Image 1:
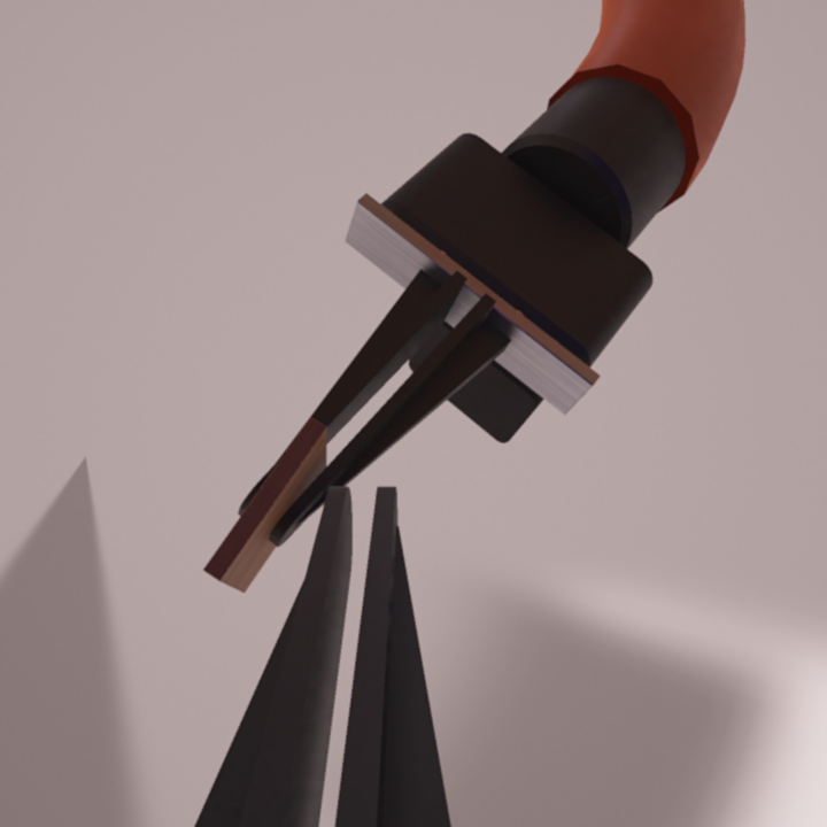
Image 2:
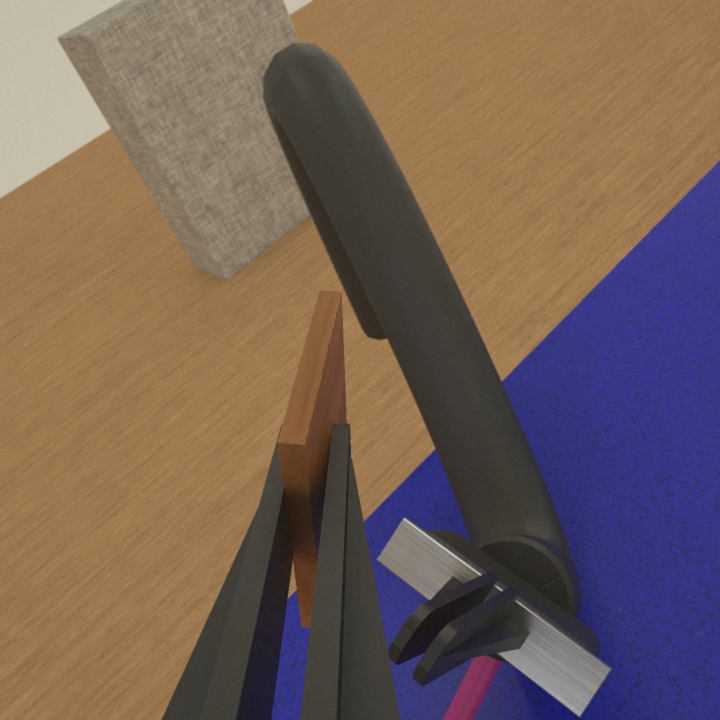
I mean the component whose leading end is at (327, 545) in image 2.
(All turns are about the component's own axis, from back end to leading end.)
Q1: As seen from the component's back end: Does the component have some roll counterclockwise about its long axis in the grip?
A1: no
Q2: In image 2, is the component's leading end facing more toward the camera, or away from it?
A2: away
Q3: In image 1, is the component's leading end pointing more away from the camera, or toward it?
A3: toward
